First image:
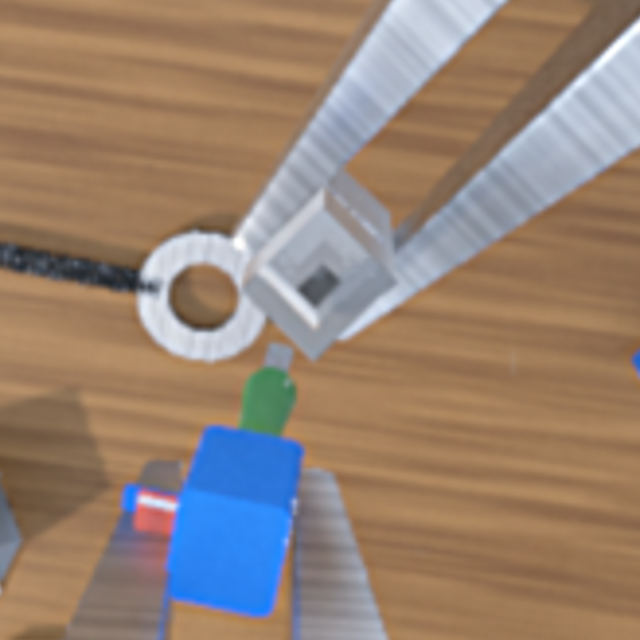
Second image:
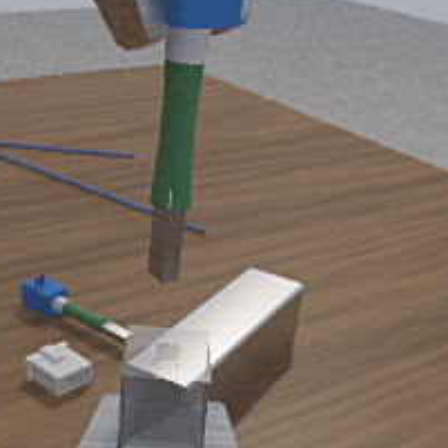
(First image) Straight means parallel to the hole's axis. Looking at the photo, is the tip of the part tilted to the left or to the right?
To the right.
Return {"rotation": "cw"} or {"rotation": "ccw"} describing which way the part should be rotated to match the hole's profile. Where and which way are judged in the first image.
{"rotation": "cw"}
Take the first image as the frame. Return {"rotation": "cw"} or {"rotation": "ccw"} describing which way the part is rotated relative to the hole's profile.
{"rotation": "ccw"}
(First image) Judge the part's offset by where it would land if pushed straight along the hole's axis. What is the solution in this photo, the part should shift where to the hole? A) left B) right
B
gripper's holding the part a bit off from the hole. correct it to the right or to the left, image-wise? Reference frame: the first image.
to the right
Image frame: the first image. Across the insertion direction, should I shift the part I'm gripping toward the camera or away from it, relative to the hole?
I should shift it toward the camera.
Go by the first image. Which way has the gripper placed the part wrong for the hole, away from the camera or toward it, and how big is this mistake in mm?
Away from the camera, 6.3 mm.
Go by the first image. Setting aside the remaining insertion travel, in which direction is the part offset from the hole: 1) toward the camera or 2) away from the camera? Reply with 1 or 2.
2
